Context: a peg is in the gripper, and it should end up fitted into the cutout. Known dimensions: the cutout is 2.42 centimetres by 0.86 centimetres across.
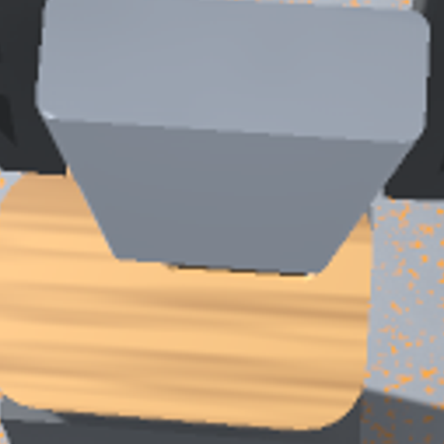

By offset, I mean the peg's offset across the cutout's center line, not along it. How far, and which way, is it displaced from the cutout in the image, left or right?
1.7 mm left

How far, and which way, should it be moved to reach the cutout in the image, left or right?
1.7 mm right

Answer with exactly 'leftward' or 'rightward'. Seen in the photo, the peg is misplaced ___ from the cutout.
leftward

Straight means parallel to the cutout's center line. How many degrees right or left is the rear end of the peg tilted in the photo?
2.1° right.

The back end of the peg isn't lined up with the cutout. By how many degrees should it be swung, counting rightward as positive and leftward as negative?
-2.1°

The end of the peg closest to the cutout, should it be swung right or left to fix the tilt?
It should be swung right.

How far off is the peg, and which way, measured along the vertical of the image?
10.4 mm toward the bottom
